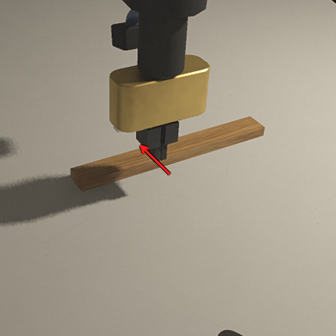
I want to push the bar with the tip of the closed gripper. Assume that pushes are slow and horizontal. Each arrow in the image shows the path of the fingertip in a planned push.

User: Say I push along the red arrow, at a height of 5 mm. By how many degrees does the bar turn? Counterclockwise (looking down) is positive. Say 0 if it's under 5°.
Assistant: -23
